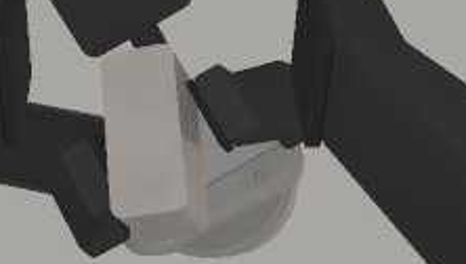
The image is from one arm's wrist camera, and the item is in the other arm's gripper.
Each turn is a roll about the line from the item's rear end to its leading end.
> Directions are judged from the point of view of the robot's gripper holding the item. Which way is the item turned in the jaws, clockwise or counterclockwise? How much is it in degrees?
21 deg counterclockwise
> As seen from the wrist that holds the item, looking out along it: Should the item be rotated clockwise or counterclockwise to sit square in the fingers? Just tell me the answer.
clockwise
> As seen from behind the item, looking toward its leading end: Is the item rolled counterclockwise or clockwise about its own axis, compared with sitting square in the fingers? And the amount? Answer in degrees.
21 deg counterclockwise
